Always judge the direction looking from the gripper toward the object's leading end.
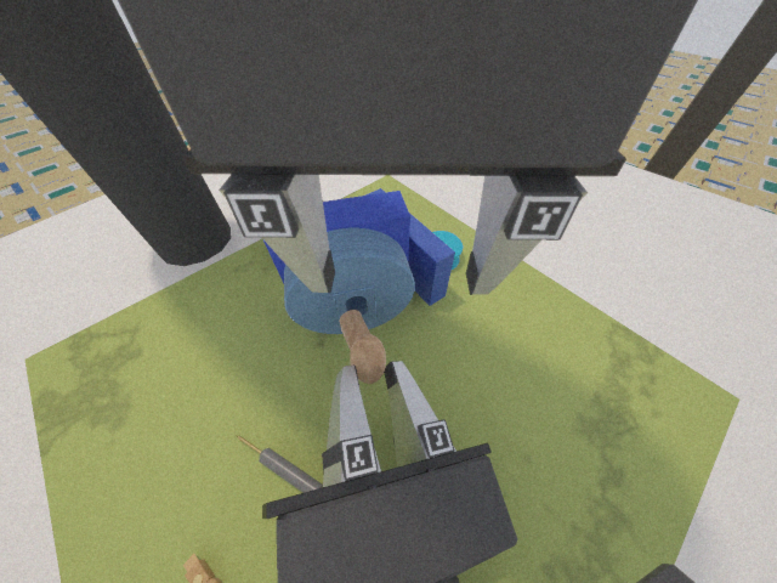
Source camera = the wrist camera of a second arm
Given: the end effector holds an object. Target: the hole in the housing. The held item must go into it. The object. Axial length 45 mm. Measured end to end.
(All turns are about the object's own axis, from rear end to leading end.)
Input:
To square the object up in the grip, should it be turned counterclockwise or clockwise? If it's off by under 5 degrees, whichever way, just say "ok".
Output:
clockwise
